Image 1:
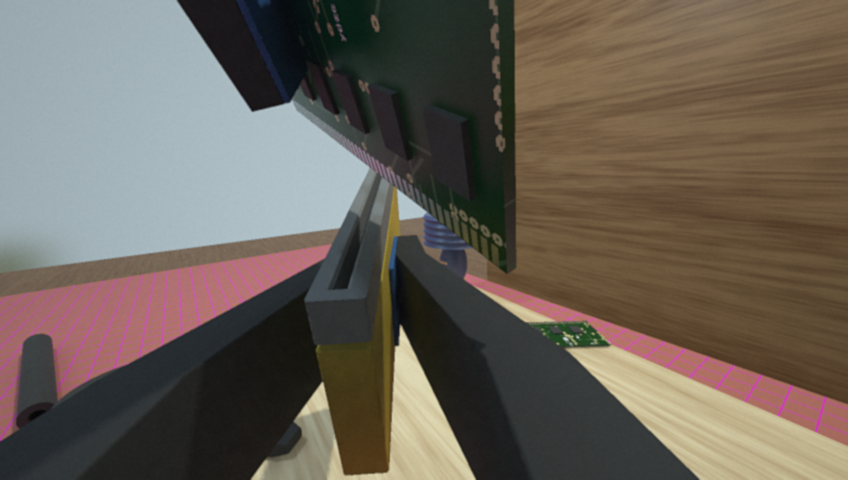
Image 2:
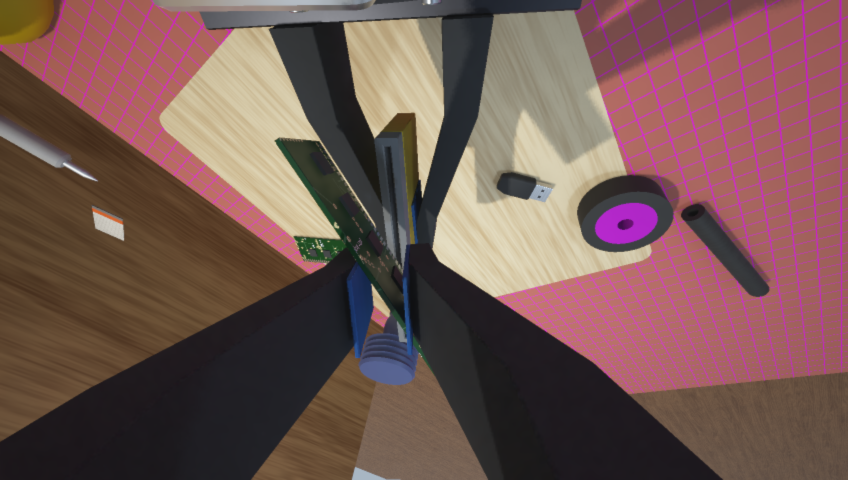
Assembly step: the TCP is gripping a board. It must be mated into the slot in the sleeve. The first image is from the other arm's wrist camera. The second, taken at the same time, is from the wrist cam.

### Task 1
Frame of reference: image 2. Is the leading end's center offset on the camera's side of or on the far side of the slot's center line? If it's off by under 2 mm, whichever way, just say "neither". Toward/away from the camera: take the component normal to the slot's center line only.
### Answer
Camera's side

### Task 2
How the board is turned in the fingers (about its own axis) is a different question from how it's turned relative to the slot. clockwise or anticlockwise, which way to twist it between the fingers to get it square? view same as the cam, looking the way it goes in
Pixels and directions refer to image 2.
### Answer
clockwise

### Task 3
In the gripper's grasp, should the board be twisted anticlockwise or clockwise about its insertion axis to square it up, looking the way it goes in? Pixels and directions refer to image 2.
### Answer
Clockwise

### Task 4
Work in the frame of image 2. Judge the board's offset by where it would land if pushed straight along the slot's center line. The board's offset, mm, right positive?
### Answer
-3 mm

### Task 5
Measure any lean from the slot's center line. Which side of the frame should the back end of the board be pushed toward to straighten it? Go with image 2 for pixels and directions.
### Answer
Left

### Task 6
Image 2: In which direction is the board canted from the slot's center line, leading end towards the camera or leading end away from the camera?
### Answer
Away

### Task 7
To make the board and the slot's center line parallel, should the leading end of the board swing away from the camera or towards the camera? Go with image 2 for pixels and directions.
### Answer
Towards

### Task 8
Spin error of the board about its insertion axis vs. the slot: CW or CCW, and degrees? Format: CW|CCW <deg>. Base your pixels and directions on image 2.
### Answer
CCW 29

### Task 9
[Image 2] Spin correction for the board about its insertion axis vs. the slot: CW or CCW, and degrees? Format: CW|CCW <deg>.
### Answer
CW 29

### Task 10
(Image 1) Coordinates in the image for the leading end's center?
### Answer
[360, 156]

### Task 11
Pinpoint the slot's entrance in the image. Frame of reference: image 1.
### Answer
[372, 191]

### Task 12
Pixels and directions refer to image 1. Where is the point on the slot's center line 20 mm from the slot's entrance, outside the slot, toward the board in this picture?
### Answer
[363, 109]

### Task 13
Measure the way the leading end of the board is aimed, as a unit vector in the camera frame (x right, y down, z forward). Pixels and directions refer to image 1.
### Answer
[0.19, 0.72, 0.67]

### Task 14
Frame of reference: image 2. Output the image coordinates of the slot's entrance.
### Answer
[398, 260]

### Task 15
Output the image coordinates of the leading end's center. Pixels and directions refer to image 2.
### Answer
[392, 256]

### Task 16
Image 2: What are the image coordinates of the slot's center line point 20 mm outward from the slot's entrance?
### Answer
[387, 294]

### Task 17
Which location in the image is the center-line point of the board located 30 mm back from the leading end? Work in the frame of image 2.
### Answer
[384, 290]

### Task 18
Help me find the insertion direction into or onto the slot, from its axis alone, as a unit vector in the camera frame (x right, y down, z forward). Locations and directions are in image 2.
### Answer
[0.14, -0.54, 0.83]

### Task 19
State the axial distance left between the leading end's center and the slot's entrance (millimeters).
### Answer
11 mm

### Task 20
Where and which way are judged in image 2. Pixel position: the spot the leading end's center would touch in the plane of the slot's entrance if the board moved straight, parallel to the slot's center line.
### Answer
[398, 240]

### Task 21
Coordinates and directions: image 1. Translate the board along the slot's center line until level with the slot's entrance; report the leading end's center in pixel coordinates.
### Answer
[366, 203]
